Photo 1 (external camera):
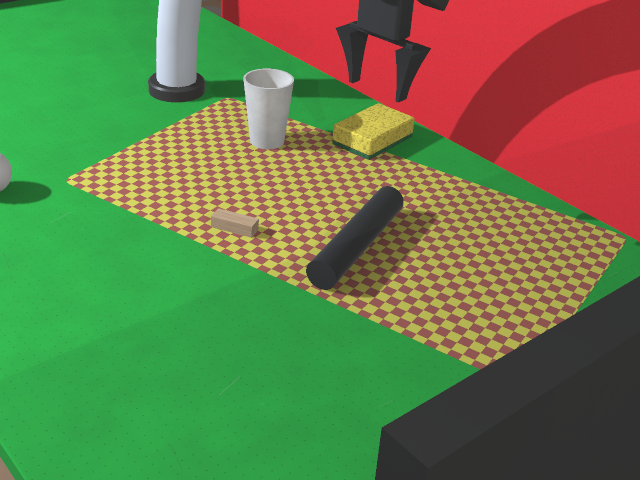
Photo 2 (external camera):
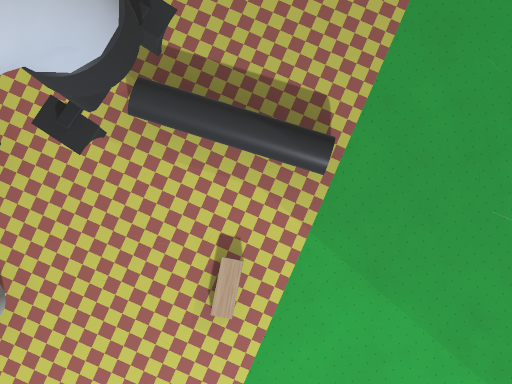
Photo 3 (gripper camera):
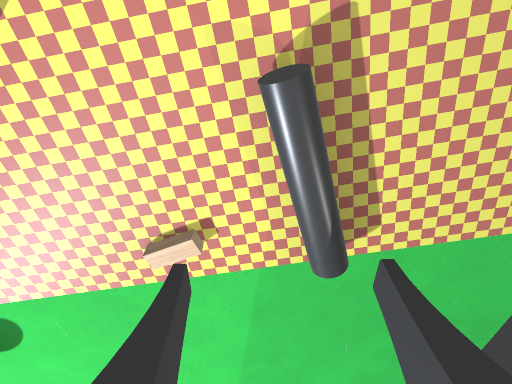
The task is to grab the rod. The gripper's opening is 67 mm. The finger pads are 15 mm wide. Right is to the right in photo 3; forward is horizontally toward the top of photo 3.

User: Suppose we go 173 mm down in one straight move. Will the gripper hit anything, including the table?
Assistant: Yes.
